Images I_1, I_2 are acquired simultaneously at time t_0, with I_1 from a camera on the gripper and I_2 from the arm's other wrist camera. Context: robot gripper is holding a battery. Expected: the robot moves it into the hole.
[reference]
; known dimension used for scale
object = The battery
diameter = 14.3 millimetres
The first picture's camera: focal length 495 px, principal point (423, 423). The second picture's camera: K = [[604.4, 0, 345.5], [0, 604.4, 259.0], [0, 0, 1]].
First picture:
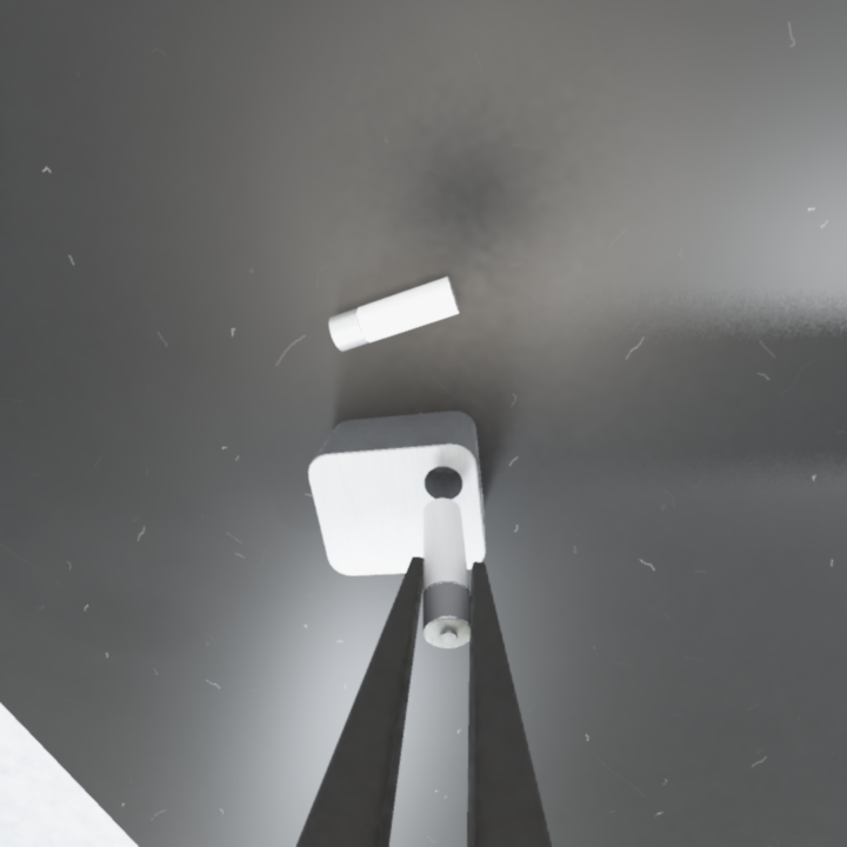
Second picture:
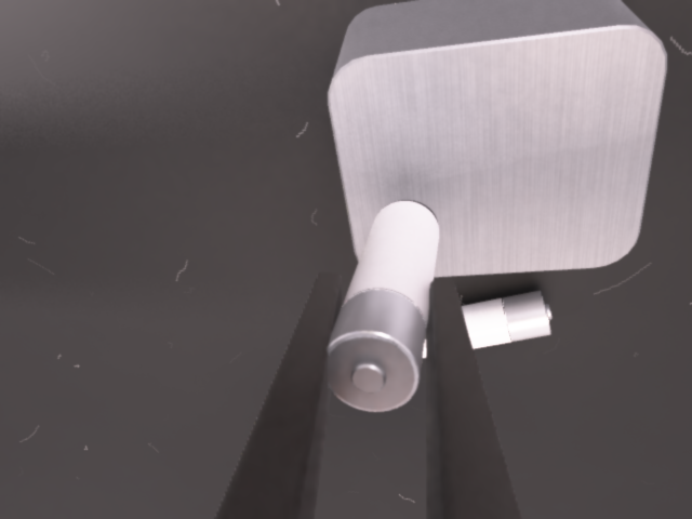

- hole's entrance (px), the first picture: (443, 483)
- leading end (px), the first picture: (441, 512)
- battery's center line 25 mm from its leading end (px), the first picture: (444, 565)
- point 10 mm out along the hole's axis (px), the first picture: (441, 497)
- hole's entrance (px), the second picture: (406, 227)
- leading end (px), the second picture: (405, 231)
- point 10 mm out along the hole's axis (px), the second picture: (405, 252)
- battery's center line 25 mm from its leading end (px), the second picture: (391, 288)
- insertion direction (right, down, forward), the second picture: [0.09, -0.61, 0.79]
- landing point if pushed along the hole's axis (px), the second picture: (406, 204)
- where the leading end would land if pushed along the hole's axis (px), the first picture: (443, 497)
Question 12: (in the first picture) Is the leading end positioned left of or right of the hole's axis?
right
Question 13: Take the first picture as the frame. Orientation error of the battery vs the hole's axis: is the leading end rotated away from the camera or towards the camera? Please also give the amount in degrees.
10° towards
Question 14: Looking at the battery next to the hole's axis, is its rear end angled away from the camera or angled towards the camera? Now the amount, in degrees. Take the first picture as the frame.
10° away
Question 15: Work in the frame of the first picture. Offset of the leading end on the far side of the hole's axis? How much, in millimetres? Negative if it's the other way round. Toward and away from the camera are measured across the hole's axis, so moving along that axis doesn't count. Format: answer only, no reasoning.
6.1
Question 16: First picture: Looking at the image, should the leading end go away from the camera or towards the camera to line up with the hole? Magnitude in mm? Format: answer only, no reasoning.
6.1 mm towards
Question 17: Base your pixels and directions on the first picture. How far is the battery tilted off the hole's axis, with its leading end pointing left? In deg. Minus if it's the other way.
6
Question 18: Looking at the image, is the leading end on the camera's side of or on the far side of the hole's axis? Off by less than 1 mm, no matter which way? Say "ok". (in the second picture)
camera's side
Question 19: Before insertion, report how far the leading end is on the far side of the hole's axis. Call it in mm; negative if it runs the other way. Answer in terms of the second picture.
-6.2
